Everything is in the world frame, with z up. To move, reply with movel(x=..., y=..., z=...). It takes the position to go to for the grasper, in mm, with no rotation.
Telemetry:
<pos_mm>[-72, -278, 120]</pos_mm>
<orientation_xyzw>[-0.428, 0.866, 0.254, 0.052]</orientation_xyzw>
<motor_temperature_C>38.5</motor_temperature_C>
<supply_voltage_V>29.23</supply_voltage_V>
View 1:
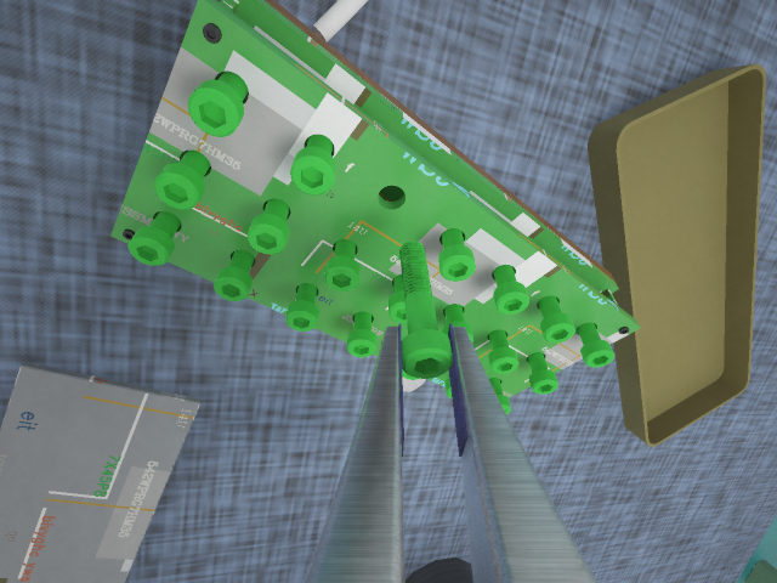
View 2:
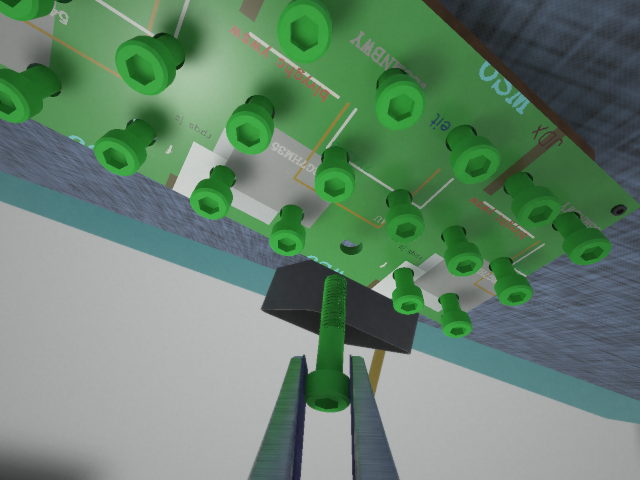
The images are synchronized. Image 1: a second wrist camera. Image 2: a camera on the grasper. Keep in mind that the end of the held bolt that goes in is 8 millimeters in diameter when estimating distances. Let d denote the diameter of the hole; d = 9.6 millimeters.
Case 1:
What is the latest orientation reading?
[-0.428, 0.866, 0.254, 0.052]

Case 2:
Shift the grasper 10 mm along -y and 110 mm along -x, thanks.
movel(x=-182, y=-288, z=120)
